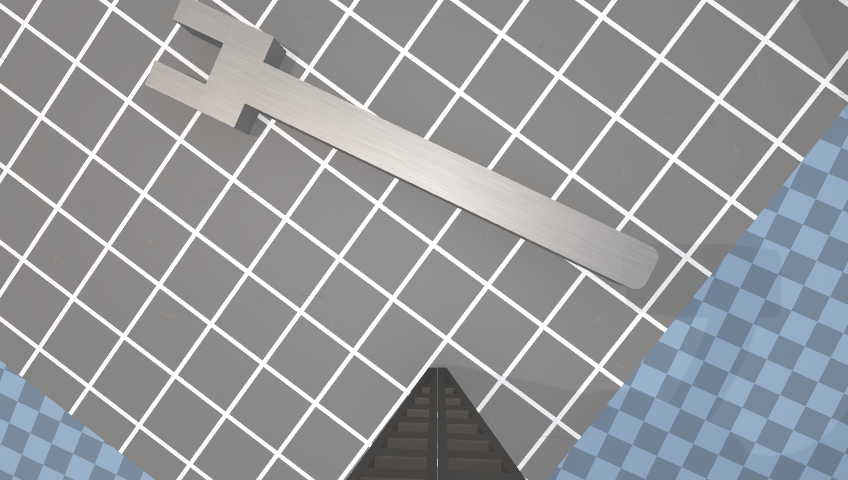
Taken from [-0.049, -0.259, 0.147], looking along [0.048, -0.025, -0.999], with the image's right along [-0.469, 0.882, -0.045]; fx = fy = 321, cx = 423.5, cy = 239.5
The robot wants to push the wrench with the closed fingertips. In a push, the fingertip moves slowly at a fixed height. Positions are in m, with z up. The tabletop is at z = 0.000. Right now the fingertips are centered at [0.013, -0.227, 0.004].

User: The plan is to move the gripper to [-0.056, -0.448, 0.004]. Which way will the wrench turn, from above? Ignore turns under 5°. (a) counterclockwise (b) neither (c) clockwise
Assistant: b

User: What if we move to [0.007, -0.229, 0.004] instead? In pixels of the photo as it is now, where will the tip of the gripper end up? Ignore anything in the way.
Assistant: [438, 372]
